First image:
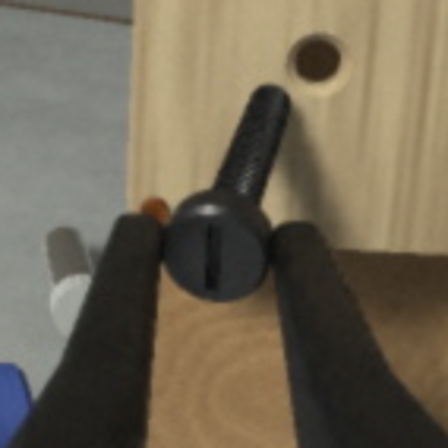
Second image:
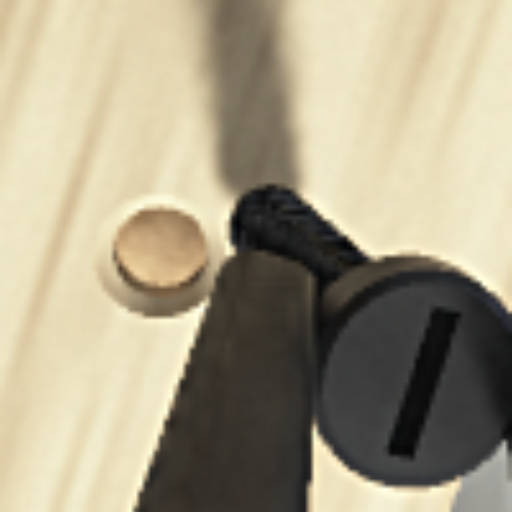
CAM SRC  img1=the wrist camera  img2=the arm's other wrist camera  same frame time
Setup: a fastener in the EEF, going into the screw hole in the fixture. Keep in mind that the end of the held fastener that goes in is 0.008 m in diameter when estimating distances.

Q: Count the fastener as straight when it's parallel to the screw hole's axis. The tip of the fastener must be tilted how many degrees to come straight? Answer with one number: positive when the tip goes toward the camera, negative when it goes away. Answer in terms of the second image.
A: +5.8°

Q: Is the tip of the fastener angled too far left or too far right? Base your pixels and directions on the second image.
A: Too far left

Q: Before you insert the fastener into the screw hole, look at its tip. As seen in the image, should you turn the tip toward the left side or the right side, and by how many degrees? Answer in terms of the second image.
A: The right side, 10.1 degrees

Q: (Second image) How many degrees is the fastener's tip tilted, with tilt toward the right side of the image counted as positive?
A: -10.1°

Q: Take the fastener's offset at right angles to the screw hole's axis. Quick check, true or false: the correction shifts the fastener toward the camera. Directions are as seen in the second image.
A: False

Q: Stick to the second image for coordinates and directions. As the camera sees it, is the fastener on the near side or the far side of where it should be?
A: the near side

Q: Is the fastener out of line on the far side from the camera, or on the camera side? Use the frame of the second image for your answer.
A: On the camera side, 5 mm.

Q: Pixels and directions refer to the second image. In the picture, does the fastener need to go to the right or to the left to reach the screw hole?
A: It needs to go to the left.

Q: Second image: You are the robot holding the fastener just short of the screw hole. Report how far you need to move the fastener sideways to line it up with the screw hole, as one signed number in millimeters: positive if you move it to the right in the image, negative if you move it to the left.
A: -10 mm
